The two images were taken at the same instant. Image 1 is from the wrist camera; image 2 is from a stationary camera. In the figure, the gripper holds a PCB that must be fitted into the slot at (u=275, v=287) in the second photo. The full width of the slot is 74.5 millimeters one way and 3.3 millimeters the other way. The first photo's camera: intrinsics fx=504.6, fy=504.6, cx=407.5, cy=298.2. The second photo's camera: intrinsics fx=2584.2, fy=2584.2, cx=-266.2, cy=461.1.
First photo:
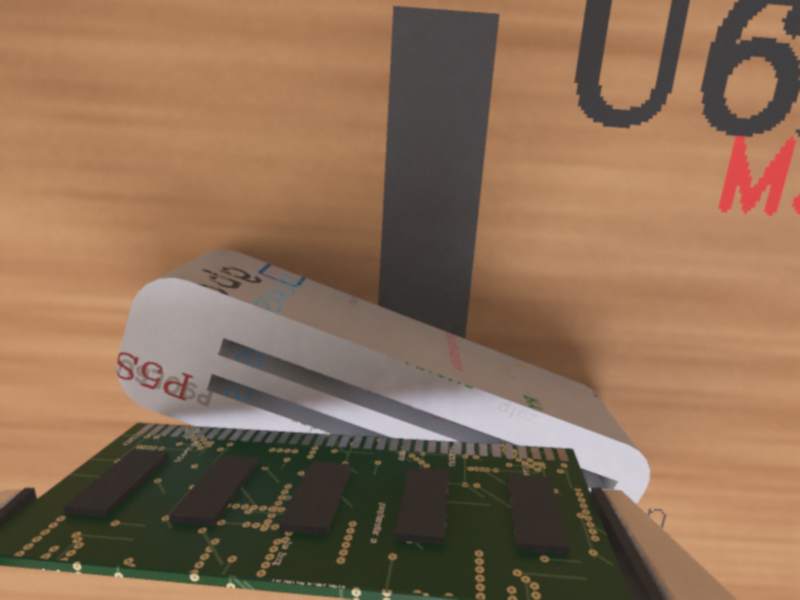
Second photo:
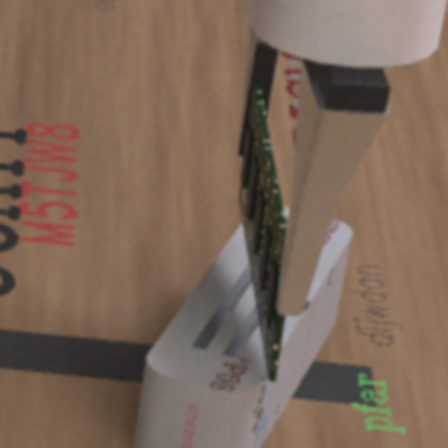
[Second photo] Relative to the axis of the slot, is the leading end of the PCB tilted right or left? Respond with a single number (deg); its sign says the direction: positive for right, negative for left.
1
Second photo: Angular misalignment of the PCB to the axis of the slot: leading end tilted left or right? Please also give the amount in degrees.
right, 1°
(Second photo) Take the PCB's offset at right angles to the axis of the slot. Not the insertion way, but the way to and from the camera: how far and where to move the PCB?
11.9 mm farther from the camera
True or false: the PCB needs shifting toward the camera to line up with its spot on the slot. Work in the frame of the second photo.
False
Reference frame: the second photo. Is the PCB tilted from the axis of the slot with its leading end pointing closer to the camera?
no
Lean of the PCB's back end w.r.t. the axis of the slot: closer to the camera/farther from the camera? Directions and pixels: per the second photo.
closer
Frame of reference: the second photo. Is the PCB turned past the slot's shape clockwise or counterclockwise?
counterclockwise
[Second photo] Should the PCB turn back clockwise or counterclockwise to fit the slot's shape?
clockwise
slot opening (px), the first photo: (411, 453)
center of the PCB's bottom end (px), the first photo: (345, 438)
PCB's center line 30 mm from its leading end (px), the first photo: (281, 580)
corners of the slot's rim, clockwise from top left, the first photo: (211, 373), (600, 511), (591, 524), (206, 390)
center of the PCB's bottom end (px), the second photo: (256, 286)
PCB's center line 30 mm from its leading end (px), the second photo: (272, 172)
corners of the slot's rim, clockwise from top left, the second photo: (309, 222), (323, 225), (236, 358), (221, 354)
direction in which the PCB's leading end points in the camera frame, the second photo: [0.01, 0.79, 0.62]
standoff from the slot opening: 5.4 mm
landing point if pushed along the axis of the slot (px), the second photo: (252, 307)
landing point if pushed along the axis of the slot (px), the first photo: (349, 421)
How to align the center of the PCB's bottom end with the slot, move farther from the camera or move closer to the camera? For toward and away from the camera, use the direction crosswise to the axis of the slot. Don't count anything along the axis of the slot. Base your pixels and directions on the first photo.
farther
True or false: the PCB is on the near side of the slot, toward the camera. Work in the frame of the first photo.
True
